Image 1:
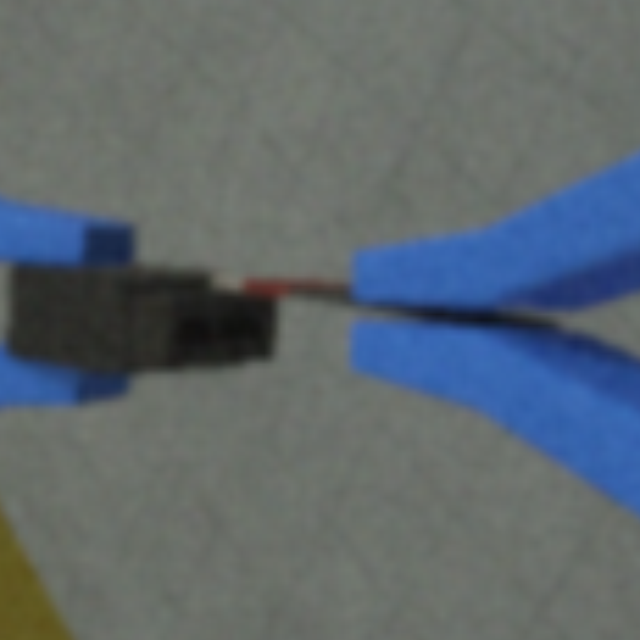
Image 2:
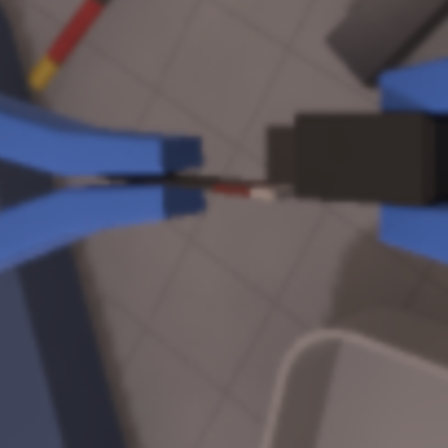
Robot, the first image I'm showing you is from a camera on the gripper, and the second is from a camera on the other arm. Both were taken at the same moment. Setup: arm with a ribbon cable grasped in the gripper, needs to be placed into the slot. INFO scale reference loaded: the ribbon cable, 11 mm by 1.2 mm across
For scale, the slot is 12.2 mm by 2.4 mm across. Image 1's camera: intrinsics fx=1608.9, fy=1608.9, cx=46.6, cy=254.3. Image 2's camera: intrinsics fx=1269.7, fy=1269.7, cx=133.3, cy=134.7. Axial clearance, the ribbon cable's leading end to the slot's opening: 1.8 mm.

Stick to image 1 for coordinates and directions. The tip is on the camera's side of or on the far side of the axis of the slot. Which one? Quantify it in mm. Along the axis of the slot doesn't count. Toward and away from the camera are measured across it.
1.0 mm to the far side

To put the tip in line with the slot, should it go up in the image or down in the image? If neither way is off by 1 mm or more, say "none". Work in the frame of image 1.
Down

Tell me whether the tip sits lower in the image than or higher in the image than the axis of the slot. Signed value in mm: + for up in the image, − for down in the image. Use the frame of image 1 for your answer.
5.4

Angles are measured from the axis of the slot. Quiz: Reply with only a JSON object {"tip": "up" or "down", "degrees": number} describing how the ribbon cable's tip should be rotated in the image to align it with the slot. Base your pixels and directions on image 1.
{"tip": "down", "degrees": 3}
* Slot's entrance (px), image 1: [224, 329]
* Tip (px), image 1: [250, 279]
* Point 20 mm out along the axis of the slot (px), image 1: [381, 351]
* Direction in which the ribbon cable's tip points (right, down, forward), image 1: [-0.65, -0.11, 0.76]
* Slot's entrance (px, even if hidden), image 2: [304, 152]
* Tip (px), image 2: [300, 192]
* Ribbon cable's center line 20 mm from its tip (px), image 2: [184, 180]
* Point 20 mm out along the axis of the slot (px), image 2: [186, 149]
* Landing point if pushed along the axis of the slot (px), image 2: [311, 193]
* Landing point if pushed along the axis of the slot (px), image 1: [237, 278]

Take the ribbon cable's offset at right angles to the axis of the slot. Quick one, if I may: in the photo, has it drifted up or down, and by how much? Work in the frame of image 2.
Down, 5.1 mm

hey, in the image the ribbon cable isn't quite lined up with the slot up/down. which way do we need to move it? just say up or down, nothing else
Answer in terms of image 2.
up
